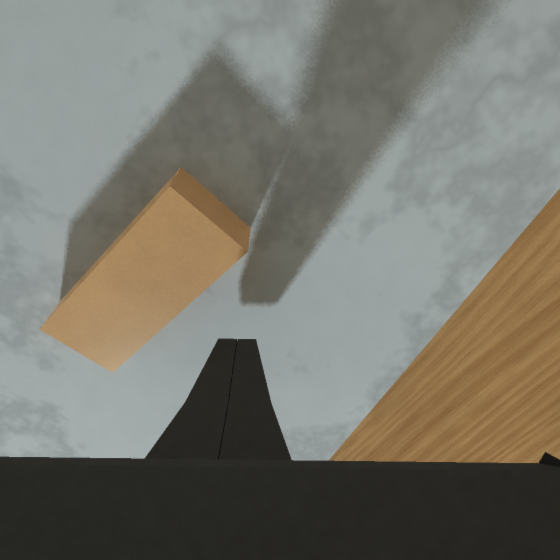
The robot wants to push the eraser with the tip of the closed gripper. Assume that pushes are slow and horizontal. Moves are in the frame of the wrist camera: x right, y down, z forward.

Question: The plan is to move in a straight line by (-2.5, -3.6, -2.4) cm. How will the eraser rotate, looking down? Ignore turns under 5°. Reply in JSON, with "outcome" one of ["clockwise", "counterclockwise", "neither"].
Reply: {"outcome": "counterclockwise"}

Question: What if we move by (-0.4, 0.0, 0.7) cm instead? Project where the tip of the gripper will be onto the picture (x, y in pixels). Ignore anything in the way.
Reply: (225, 342)
